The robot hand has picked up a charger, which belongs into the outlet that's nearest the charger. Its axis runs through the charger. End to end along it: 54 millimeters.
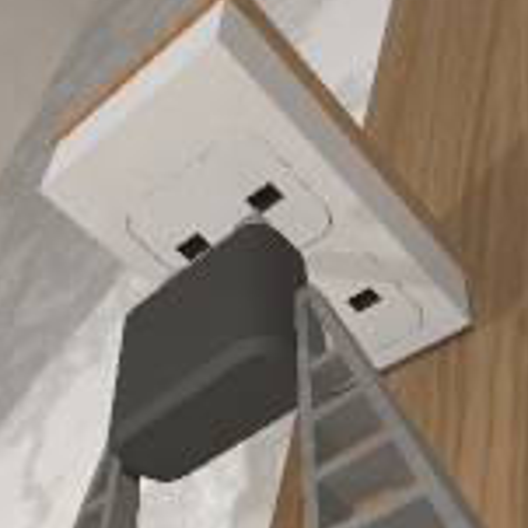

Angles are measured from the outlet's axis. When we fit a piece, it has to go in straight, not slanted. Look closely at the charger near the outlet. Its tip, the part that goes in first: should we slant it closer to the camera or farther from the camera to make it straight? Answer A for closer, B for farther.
A

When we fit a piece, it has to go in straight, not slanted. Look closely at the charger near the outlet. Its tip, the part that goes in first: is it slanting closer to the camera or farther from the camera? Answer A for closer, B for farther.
B

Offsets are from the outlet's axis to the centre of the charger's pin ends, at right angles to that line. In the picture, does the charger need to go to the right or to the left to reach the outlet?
It needs to go to the right.

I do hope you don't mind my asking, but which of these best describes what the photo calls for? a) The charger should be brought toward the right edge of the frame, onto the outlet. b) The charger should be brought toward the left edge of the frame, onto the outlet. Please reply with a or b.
a

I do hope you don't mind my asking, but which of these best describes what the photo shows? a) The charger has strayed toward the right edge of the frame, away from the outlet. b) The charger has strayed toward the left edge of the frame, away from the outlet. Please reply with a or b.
b

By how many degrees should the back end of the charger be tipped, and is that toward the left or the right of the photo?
4°, toward the left.
